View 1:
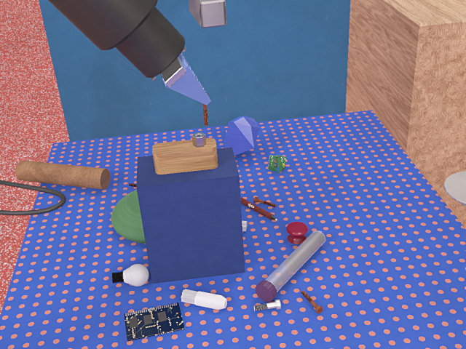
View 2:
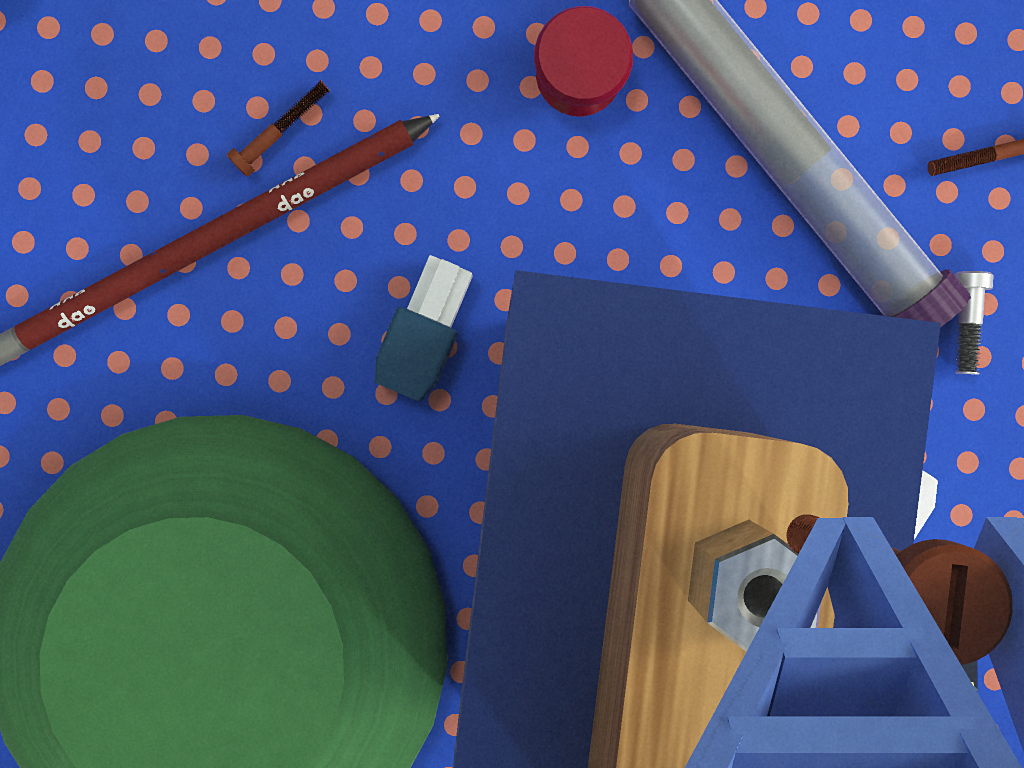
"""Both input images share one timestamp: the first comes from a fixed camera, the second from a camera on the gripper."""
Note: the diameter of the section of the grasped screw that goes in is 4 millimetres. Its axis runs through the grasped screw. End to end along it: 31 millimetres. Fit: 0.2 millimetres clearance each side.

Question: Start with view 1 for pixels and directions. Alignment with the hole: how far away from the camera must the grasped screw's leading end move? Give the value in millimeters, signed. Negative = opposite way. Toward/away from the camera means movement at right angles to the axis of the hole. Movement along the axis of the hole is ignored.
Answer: -0.3
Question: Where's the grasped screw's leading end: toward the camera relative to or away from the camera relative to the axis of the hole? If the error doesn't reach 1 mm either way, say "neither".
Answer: neither
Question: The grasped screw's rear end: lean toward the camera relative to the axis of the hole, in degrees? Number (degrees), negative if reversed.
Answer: -1
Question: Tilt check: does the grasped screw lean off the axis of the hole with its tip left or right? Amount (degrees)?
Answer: Left, 1°
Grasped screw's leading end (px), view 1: x=206, y=124
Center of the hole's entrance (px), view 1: x=198, y=134
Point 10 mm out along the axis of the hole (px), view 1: x=197, y=125
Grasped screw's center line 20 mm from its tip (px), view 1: x=204, y=105
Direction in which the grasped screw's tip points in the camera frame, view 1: [0.05, 0.87, 0.49]
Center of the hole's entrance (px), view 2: x=767, y=598
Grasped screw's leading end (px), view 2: x=806, y=534
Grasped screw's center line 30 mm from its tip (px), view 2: x=950, y=603
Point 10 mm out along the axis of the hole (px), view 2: x=796, y=622
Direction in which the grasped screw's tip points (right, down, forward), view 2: [0.00, 0.01, 1.00]
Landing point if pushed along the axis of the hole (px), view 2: x=776, y=519
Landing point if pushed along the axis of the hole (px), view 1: x=207, y=134
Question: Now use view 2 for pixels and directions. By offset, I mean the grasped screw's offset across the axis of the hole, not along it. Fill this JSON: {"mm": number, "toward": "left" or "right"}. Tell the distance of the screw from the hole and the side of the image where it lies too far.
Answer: {"mm": 1.0, "toward": "right"}
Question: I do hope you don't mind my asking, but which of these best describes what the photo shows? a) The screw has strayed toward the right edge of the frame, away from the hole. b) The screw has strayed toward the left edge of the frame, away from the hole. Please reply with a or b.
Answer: a
